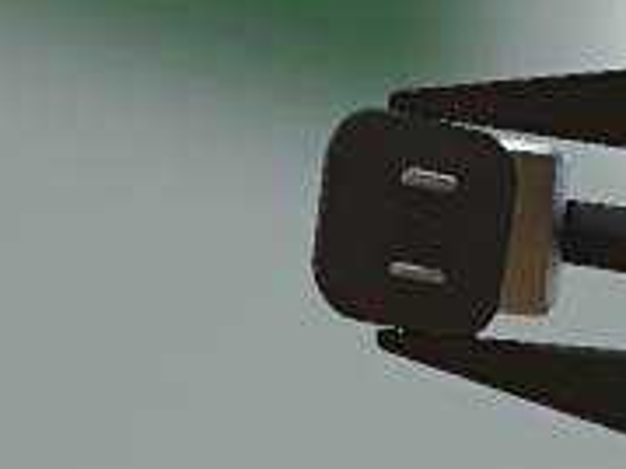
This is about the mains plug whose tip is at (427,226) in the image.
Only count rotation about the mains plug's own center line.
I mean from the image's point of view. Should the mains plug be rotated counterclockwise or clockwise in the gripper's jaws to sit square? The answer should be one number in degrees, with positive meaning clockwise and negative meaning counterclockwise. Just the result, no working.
-4
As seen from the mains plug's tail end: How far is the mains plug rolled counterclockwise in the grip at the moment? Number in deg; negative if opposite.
+4
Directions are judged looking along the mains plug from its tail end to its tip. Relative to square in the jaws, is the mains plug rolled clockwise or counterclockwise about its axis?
Counterclockwise
